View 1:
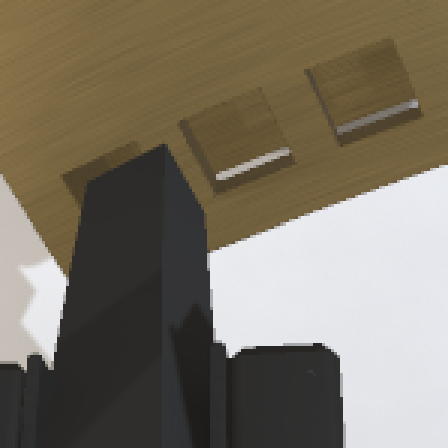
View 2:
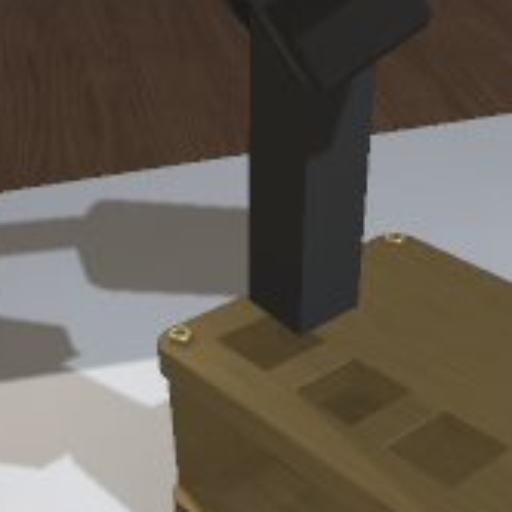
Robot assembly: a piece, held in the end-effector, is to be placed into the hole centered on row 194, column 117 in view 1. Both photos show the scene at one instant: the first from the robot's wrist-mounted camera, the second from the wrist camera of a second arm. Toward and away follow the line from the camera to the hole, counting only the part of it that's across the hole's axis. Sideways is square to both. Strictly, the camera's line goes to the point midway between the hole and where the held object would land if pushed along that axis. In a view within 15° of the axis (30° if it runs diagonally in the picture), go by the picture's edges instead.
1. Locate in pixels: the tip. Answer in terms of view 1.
(147, 198)

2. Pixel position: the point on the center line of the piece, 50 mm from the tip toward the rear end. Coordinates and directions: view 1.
(138, 351)

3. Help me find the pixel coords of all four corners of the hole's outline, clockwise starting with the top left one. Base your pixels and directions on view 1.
(61, 176), (135, 142), (174, 213), (101, 244)

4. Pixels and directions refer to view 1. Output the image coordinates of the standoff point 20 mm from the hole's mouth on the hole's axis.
(98, 243)

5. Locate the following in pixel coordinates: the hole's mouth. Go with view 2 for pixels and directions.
(271, 339)

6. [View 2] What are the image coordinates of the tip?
(303, 302)

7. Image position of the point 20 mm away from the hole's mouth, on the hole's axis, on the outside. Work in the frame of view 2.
(267, 256)

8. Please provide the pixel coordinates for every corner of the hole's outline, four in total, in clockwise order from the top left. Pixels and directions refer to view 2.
(216, 339), (276, 311), (326, 340), (265, 370)

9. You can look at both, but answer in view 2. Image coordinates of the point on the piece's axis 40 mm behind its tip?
(310, 127)

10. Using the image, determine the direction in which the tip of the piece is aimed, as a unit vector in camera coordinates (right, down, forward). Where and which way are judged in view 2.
[-0.08, 0.82, 0.57]

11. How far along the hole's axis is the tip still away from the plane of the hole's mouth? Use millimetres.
12 mm

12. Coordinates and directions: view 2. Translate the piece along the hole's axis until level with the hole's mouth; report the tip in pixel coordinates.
(305, 354)

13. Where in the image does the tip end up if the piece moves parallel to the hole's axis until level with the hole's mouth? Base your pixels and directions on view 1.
(156, 170)

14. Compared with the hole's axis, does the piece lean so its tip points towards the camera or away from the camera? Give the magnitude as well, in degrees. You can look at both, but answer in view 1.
away, 4°

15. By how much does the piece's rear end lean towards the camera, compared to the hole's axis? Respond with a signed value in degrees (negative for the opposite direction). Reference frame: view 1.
4

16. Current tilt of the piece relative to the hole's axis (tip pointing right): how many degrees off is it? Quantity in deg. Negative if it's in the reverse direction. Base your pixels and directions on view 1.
-6

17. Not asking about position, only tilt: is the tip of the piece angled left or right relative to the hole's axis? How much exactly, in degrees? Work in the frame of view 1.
left, 6°

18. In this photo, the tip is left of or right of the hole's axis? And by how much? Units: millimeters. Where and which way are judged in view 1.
right, 5 mm

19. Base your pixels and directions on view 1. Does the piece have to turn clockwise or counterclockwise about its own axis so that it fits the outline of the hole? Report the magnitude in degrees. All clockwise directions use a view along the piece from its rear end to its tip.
clockwise, 1°

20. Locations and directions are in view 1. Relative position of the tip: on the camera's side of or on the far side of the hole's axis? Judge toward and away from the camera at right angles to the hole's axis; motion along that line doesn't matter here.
camera's side

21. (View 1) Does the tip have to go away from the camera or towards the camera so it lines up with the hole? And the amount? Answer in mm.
away, 8 mm

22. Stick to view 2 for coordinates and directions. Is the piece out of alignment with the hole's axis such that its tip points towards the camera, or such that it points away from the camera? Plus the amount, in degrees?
away, 7°

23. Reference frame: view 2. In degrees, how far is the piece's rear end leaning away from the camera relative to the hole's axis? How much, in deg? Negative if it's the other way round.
-7

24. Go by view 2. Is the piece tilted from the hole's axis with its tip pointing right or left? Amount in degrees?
left, 3°

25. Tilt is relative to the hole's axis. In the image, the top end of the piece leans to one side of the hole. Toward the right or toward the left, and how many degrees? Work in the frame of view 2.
Toward the right, 3°
